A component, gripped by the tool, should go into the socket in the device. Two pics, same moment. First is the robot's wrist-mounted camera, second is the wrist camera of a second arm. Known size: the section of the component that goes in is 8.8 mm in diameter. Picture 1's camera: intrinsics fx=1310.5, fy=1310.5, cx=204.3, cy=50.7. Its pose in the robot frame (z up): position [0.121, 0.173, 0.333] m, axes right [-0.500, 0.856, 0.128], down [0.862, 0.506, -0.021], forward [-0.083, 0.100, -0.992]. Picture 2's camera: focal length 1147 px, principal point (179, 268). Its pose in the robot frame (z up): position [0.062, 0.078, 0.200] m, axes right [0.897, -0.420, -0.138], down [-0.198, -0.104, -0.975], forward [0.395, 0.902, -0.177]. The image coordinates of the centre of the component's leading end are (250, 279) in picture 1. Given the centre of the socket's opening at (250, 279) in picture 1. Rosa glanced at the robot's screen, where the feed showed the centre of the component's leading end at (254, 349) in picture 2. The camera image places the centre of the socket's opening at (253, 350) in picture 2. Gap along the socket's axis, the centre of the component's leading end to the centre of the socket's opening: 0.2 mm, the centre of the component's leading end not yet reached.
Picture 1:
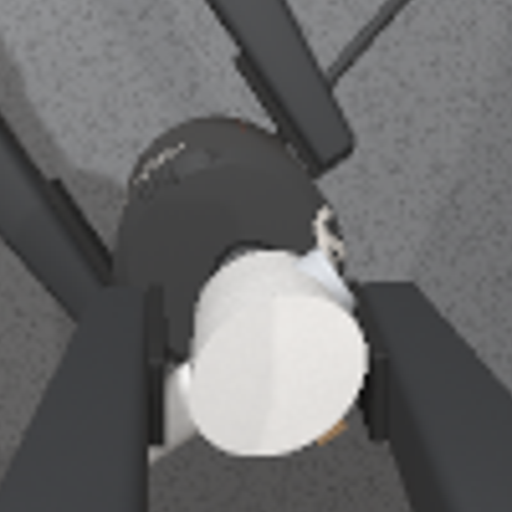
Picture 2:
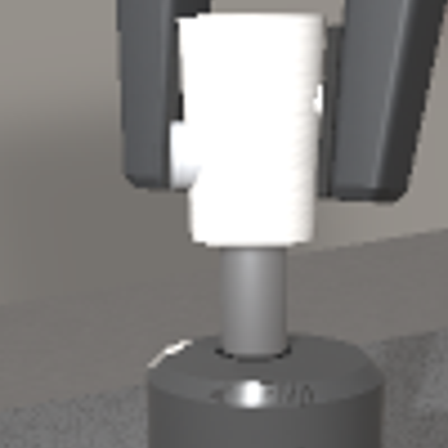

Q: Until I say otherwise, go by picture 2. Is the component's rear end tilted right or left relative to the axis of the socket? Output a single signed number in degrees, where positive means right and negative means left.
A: 0.0
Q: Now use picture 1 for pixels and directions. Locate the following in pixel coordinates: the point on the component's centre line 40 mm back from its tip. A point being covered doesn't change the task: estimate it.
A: (274, 366)
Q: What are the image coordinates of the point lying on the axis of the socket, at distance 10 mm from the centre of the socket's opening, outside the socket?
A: (255, 296)
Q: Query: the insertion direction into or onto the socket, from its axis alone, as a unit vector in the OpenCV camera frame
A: [-0.03, -0.05, 1.00]
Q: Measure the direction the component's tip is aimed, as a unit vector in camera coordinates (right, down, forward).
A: [-0.03, -0.05, 1.00]
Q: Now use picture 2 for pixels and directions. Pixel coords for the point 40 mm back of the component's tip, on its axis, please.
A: (252, 45)
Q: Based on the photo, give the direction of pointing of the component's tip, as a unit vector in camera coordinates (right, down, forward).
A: [0.02, 0.98, 0.18]
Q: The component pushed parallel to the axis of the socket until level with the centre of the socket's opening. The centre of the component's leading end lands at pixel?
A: (254, 350)
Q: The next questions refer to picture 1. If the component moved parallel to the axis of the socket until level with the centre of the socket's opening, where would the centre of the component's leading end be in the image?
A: (249, 278)
